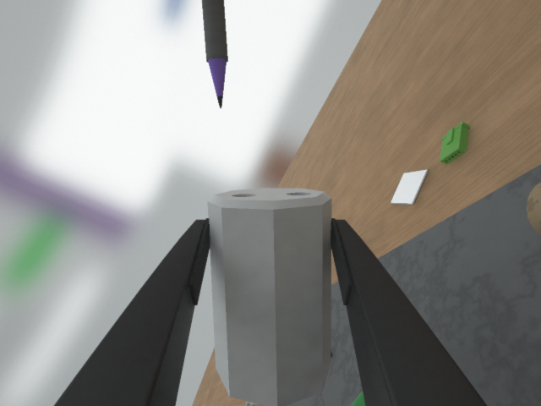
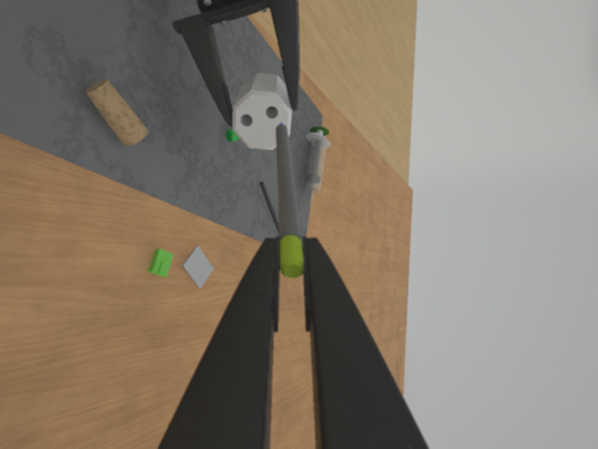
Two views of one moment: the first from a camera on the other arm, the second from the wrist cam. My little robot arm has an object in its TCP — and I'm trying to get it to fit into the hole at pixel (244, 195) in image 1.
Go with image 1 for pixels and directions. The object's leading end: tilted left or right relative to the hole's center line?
Right

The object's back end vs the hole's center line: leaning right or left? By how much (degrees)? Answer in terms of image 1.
2° left

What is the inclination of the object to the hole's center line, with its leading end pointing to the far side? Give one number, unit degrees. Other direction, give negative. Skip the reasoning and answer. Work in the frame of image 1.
-1

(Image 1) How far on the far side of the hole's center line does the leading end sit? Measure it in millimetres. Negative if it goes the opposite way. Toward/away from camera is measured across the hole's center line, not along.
0.9
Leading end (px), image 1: (220, 108)
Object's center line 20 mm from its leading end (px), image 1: (216, 44)
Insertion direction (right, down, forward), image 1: [0.02, 0.99, 0.14]
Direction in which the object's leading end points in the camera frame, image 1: [0.05, 0.99, 0.13]
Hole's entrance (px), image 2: (271, 112)
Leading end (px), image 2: (280, 122)
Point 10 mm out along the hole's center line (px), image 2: (271, 116)
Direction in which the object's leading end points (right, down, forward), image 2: [-0.06, -0.53, 0.85]
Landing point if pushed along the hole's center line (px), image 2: (281, 110)
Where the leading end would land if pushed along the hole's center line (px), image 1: (224, 195)

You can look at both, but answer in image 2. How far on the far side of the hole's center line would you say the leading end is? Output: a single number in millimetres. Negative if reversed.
-2.2

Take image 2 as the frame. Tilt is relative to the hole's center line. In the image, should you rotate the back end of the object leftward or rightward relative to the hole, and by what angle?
Leftward, 2°

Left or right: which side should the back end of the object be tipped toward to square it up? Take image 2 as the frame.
Left
